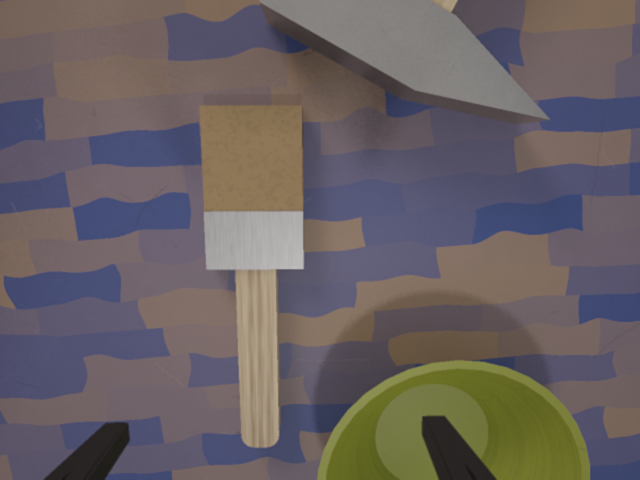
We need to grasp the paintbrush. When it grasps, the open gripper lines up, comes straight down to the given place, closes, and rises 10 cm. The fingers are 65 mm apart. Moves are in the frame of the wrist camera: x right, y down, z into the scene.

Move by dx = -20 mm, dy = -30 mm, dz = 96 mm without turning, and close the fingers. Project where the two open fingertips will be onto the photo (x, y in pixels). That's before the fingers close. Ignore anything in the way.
(172, 270) and (326, 267)

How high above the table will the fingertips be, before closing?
24 mm

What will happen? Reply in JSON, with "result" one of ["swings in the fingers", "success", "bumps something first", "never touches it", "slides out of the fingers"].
{"result": "never touches it"}

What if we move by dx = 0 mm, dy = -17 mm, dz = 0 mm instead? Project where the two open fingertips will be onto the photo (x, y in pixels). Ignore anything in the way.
(129, 352) and (421, 347)

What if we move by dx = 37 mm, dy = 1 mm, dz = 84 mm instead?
(307, 348) and (470, 345)

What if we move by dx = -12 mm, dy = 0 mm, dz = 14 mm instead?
(106, 408) and (364, 403)

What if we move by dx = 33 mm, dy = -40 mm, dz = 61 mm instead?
(294, 247) and (479, 244)
